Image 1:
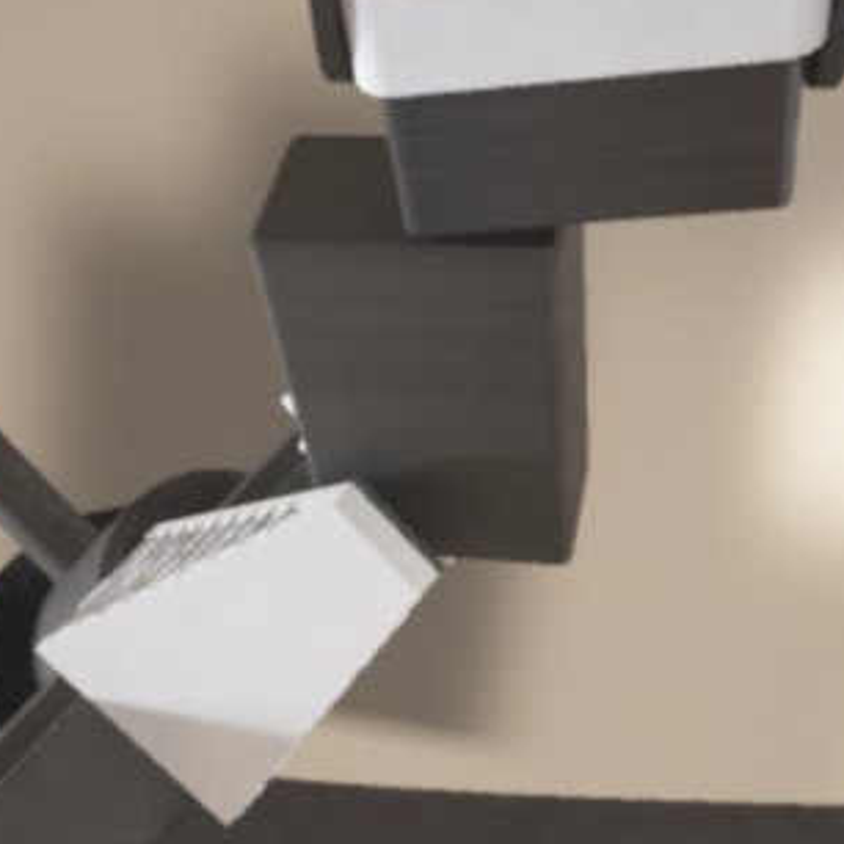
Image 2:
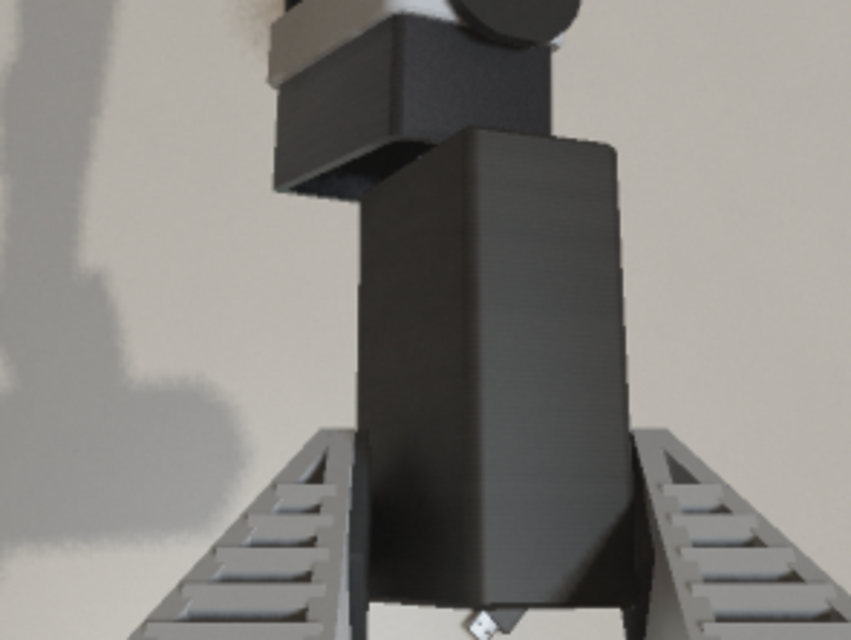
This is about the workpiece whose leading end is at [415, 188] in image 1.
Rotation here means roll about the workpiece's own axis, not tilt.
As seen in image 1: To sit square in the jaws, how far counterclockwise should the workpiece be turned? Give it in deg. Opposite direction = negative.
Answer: -24
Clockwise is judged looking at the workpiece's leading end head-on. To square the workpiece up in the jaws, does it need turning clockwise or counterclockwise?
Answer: clockwise
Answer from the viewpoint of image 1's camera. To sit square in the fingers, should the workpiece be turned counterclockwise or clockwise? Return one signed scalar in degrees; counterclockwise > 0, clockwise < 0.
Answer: -24
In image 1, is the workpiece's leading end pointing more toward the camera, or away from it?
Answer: toward
